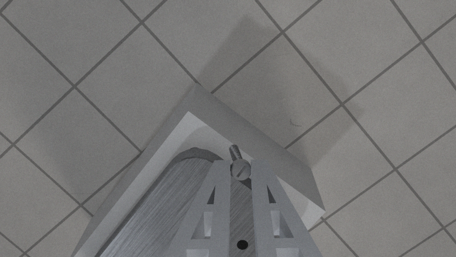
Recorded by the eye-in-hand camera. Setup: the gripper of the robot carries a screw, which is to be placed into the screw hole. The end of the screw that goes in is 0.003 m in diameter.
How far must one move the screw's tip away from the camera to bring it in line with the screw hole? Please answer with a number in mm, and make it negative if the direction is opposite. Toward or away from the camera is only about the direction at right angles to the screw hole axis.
38.6
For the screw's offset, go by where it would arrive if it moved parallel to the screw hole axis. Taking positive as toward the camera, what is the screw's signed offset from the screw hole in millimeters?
+38.6 mm
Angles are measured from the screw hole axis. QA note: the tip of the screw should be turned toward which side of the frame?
Right
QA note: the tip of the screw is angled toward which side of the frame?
Left
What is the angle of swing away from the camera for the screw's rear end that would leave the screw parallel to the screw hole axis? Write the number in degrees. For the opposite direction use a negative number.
1
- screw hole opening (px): (242,244)
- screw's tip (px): (233,148)
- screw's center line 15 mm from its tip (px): (240,168)
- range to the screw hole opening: 17.2 cm
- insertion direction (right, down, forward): [0.01, -0.37, 0.93]
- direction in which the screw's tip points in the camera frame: [-0.12, -0.35, 0.93]
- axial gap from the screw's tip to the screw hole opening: 6.7 mm
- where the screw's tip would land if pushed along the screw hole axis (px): (233,140)
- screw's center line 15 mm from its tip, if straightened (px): (233,169)
